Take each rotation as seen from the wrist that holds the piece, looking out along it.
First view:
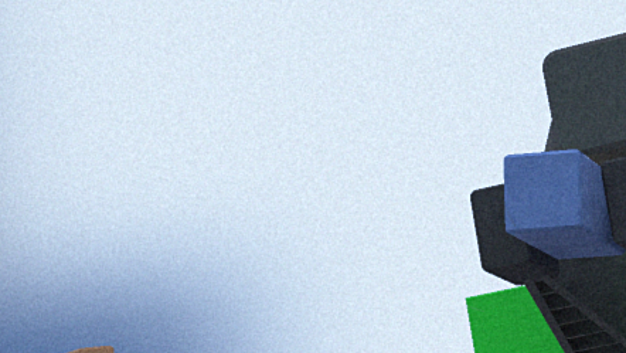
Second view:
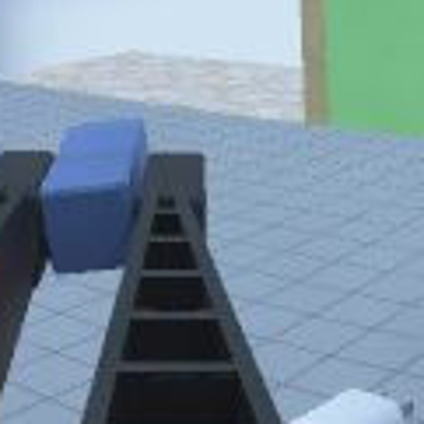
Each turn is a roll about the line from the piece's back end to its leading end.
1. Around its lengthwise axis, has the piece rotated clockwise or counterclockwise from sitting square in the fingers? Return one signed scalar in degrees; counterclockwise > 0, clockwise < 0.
8
